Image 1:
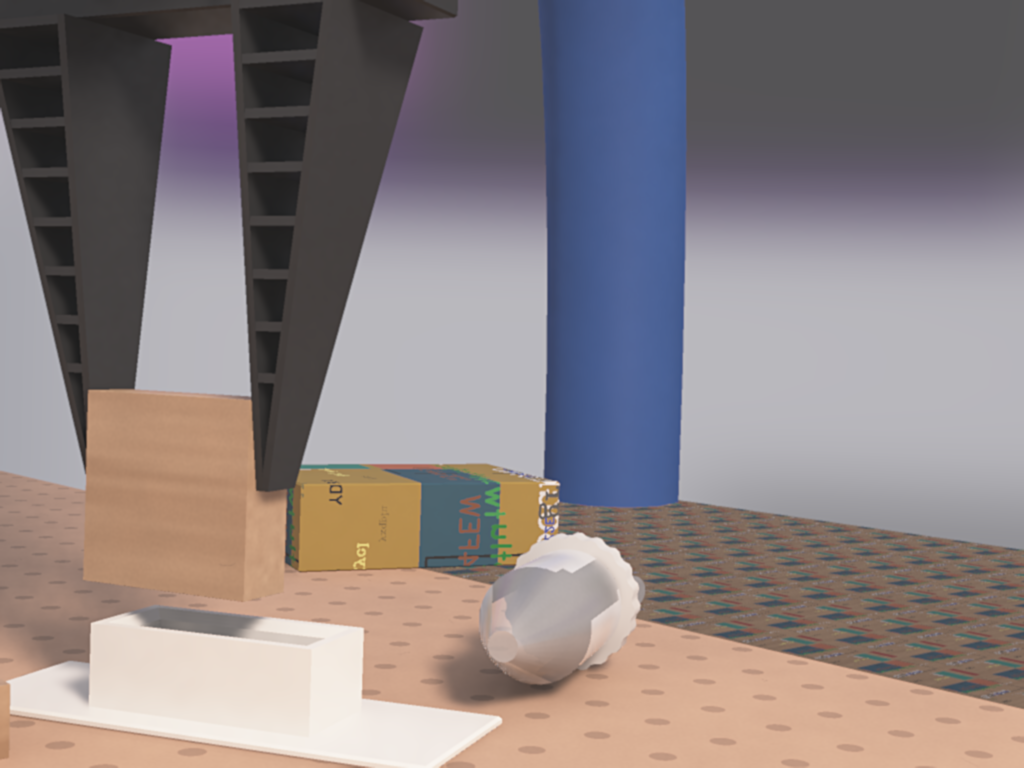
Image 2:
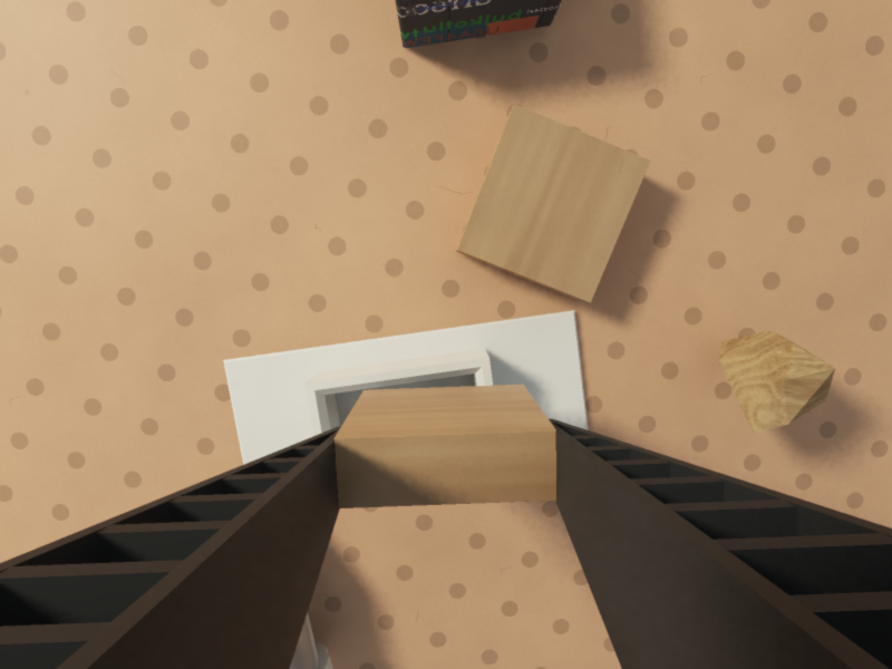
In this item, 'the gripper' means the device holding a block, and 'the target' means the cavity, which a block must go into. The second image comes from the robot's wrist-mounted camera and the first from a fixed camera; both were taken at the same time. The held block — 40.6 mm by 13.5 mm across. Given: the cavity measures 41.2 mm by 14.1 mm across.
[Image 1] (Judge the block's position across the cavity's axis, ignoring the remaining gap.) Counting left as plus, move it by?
-9.4 mm

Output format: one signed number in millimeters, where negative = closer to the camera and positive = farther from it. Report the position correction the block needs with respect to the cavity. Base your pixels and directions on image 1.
-6.0

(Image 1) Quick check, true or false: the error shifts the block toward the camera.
False

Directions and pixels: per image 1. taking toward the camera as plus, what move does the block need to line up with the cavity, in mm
+6.0 mm
